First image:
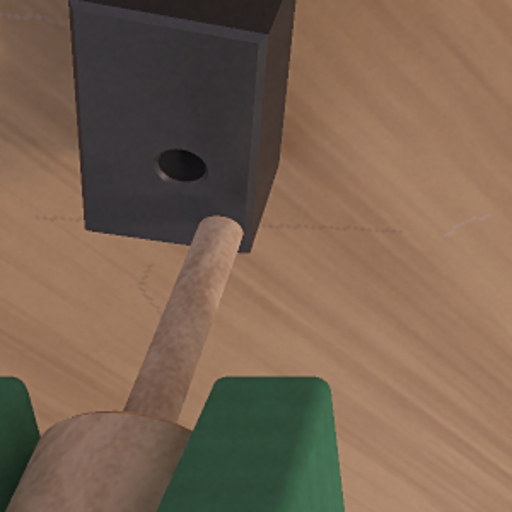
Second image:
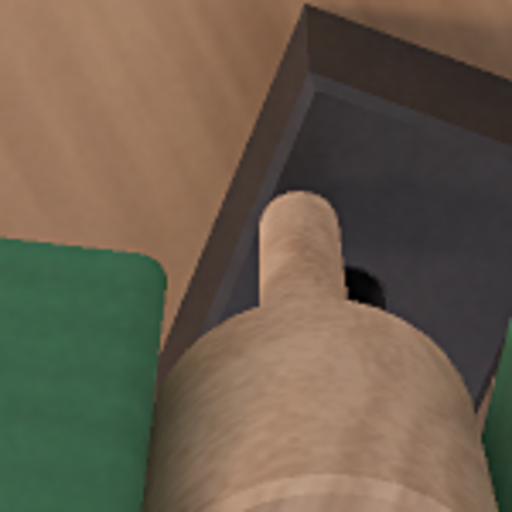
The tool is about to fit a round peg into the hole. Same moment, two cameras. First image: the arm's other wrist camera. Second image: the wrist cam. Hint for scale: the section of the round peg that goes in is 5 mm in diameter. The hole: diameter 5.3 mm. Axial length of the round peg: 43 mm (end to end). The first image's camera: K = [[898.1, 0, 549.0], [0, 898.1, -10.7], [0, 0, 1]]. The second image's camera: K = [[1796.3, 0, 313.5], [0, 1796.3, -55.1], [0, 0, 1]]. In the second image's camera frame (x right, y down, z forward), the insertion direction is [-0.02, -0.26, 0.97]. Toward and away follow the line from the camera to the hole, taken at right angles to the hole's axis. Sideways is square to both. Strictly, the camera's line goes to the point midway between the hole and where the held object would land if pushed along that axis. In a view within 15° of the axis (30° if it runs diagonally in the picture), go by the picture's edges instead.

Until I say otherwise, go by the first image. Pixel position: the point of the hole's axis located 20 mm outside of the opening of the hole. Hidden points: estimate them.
(111, 321)

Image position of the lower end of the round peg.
(220, 230)

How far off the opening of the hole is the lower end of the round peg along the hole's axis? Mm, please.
3.4 mm

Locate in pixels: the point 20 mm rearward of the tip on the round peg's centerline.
(158, 394)

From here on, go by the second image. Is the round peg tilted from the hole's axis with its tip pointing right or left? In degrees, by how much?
1 deg left

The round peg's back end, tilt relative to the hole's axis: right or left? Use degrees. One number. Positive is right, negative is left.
1

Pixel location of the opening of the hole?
(346, 307)

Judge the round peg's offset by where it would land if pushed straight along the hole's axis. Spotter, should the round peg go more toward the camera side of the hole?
No

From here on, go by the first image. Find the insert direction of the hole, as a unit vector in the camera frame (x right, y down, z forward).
[-0.01, -0.57, 0.82]

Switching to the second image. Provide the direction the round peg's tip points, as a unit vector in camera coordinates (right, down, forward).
[-0.03, -0.26, 0.97]

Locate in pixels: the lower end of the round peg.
(299, 228)

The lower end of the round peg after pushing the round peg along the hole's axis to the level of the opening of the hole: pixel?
(298, 207)

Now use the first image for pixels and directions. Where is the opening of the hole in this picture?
(180, 168)

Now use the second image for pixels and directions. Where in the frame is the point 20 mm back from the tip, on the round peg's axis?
(308, 384)

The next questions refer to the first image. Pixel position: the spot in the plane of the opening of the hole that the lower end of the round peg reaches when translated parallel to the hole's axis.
(229, 208)

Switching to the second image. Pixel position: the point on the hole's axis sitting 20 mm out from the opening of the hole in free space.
(361, 471)
